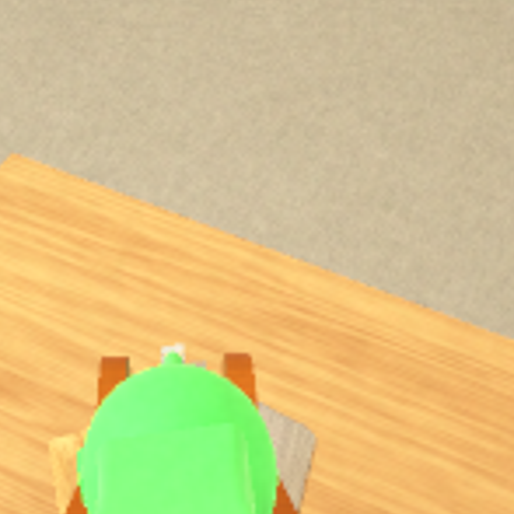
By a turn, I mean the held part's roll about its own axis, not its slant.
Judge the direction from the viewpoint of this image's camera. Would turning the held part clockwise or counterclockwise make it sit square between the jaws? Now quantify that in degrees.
7 degrees clockwise
